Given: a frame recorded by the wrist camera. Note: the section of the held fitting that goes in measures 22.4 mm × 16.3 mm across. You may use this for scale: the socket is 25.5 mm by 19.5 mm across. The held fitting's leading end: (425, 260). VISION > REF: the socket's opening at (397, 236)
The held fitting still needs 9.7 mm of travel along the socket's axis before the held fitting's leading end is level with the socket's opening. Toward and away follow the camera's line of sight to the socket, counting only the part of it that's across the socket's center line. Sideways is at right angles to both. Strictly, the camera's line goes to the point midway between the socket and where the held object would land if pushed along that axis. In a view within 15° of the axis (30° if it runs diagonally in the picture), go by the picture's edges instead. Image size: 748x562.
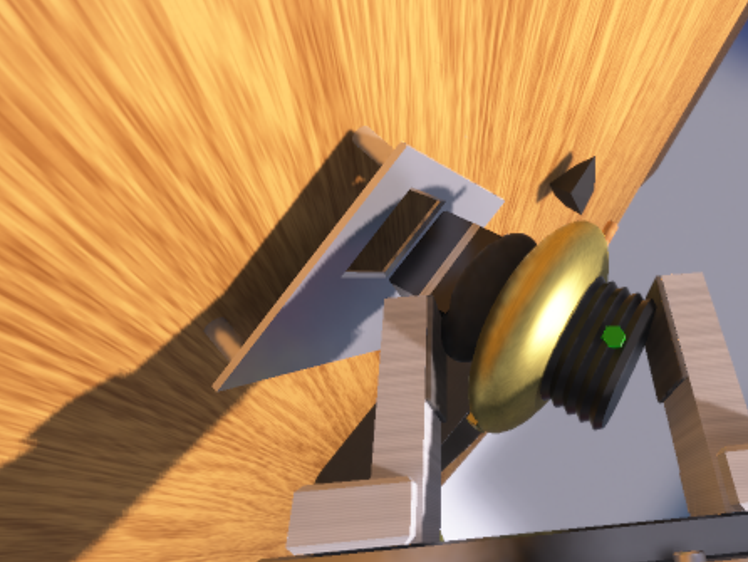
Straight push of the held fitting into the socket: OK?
No. Tilt the held fitting's back end 13° down in the image and 11° farther from the camera, pivoting on its tip. Roll it 26° counterclockwise, as seen from its back end. Then push it straight in.

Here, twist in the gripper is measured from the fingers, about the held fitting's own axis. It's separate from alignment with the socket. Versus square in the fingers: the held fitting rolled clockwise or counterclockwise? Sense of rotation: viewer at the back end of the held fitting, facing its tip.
Counterclockwise

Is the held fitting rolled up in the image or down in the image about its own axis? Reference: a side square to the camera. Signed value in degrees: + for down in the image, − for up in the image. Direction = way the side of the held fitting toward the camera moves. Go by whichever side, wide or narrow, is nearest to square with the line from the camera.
-18

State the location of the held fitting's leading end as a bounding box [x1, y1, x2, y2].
[388, 211, 456, 307]

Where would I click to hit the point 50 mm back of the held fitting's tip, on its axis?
(605, 352)

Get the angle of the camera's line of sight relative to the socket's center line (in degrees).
65°

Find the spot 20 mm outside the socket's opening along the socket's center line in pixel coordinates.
(452, 286)

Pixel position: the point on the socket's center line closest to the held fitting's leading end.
(423, 260)

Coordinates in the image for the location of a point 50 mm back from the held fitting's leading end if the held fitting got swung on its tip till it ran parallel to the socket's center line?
(578, 401)
